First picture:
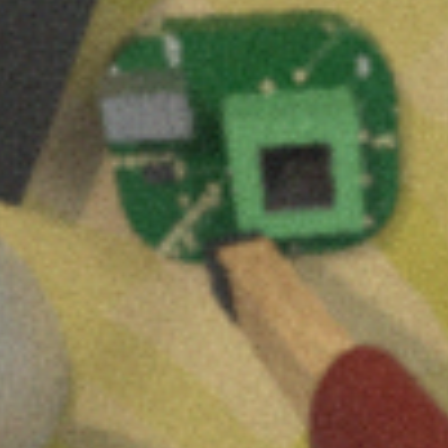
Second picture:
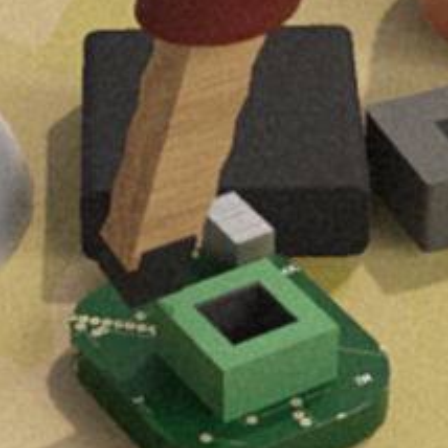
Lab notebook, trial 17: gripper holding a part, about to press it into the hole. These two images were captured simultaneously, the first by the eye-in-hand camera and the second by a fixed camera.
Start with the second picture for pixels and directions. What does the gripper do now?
Swing the part's rear end 12.1 deg left and 10.5 deg away from the camera, pivoting on its tip. Turn it 2.4 deg clockwise, as seen from its rear end. Shift the part 14 mm right and 4 mm toward the camera. Then push it straight in.
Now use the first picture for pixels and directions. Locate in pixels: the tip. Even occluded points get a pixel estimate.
(233, 260)
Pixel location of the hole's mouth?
(297, 178)
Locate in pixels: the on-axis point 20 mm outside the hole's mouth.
(310, 248)
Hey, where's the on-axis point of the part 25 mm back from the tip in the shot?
(290, 334)
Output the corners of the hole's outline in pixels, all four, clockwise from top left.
(259, 148), (329, 143), (333, 206), (266, 211)
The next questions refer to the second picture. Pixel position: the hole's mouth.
(245, 313)
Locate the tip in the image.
(139, 279)
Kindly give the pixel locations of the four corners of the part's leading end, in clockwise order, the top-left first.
(98, 267), (148, 250), (179, 292), (129, 309)
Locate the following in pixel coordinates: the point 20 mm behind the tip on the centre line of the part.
(168, 177)
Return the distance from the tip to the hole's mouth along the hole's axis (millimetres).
3
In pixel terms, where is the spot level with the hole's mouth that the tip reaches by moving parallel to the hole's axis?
(139, 297)
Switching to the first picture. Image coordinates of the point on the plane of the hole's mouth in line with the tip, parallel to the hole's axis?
(232, 249)
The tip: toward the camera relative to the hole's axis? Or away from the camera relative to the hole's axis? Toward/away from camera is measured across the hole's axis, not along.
Away
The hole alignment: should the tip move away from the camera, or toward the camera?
Toward
